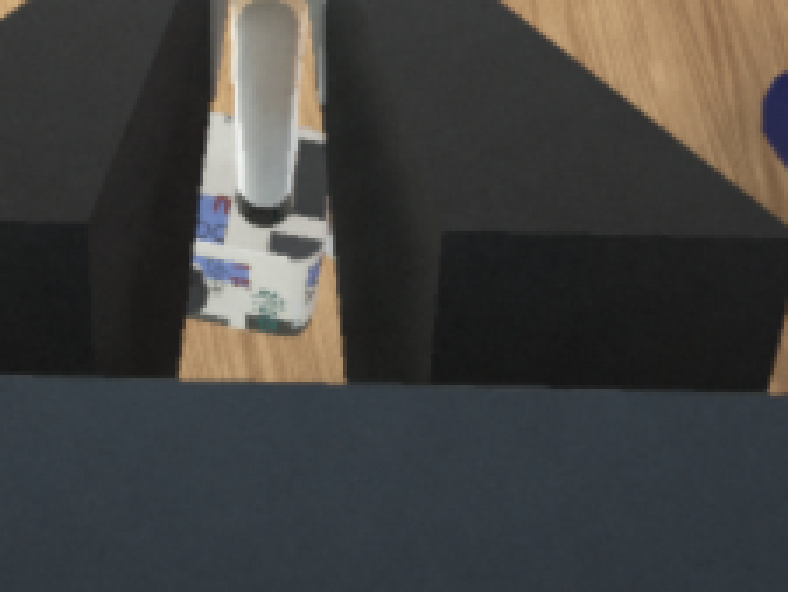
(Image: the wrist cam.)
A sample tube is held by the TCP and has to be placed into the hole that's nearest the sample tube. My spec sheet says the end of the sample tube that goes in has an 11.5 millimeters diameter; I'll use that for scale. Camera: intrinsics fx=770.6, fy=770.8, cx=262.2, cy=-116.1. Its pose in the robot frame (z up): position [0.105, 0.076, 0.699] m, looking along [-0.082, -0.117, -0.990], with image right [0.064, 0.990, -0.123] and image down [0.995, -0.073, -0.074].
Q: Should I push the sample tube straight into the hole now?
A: Yes. It's lined up and straight, so slide it straight in.

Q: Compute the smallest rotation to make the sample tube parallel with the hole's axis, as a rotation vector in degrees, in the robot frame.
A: [0, 0, 0]

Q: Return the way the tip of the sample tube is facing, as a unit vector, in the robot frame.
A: [0.65, -0.14, -0.75]
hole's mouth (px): [264, 197]
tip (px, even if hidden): [265, 181]
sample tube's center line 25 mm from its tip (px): [266, 123]
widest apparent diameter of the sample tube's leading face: 49 px
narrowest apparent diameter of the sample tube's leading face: 48 px
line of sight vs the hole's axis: 23 deg
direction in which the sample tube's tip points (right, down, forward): [-0.01, 0.71, 0.70]
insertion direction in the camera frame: [-0.01, 0.71, 0.70]
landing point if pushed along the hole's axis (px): [264, 197]
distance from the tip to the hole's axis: 0.0 mm
